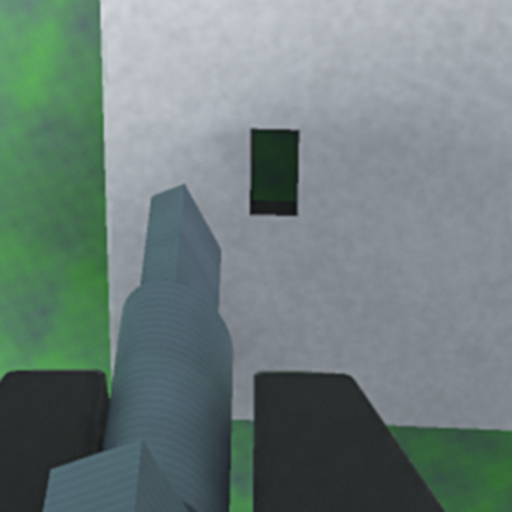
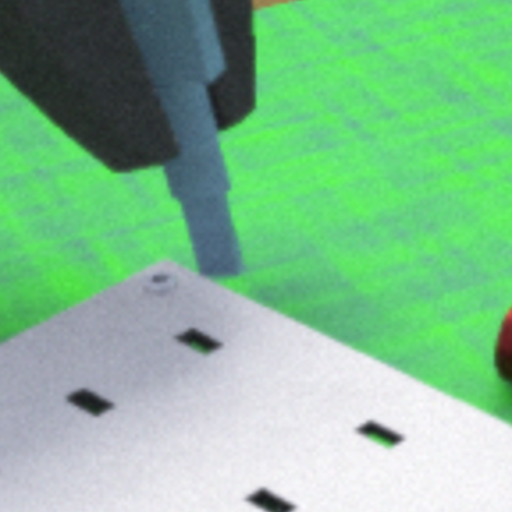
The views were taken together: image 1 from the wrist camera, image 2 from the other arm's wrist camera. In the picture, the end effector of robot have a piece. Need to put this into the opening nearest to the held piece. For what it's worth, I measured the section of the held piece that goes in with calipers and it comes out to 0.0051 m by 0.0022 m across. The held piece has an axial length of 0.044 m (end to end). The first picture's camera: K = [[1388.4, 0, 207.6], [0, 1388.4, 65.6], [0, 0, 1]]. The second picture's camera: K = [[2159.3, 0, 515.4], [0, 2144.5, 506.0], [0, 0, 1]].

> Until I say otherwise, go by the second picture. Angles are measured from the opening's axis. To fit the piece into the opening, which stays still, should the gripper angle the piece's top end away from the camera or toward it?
Angle the top end 5 degrees toward the camera.
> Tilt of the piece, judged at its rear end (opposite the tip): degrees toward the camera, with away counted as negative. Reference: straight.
-5°
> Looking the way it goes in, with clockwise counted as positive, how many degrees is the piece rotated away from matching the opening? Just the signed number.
-25
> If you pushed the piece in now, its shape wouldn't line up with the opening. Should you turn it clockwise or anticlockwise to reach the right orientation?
Turn it clockwise.
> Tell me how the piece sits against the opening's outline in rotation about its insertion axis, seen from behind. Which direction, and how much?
Counterclockwise, 25 degrees
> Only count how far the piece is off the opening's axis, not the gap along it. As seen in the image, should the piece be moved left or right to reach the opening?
Left
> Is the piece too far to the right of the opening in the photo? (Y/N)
Y
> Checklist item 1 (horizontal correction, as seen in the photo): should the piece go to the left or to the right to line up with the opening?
Left
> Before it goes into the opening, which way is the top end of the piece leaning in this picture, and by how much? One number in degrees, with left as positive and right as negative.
7°
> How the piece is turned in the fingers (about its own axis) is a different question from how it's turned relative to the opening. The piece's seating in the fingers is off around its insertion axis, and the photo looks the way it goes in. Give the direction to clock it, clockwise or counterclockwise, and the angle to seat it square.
clockwise, 24°
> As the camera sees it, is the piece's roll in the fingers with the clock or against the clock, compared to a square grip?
against the clock
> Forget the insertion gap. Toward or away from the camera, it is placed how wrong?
Too far away from the camera
